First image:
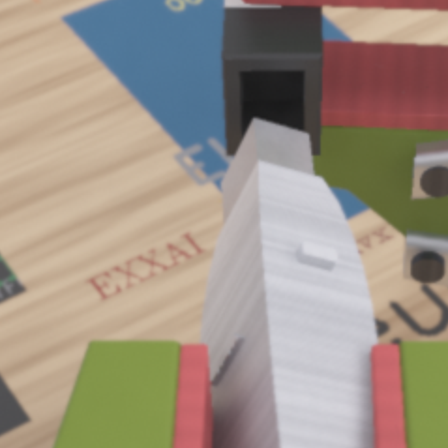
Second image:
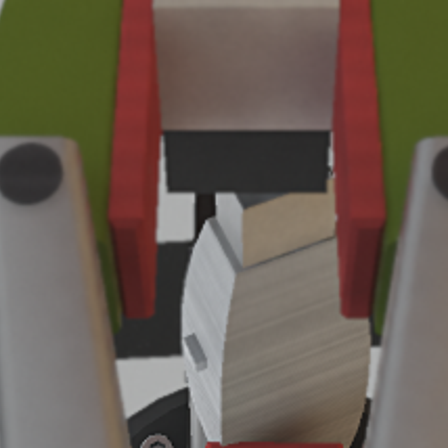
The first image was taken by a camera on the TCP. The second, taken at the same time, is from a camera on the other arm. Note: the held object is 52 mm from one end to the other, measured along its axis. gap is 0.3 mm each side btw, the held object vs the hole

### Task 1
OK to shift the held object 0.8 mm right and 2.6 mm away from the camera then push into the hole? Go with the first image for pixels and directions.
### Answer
Not yet. That move goes the wrong way. Tilt the held object's back end 4° left, pivoting on its tip. Roll it 23° counterclockwise, as seen from its back end. Move the held object 0.8 mm right and 2.6 mm toward the camera. Then guide it straight in.
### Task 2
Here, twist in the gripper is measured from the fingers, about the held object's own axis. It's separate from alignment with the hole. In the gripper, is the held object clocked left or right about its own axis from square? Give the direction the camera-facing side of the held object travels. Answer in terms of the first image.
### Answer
Right
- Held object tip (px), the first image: (264, 156)
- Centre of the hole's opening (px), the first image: (272, 109)
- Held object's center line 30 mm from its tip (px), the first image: (283, 367)
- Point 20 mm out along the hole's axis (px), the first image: (270, 235)
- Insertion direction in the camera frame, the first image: [0.03, -0.77, 0.64]
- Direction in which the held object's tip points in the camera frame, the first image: [-0.04, -0.78, 0.63]
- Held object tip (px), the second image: (274, 170)
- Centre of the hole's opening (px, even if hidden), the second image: (246, 146)
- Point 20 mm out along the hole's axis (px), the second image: (246, 269)
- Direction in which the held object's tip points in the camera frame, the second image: [-0.03, -0.76, -0.65]
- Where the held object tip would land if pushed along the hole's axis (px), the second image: (275, 138)
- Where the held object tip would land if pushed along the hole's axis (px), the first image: (264, 128)
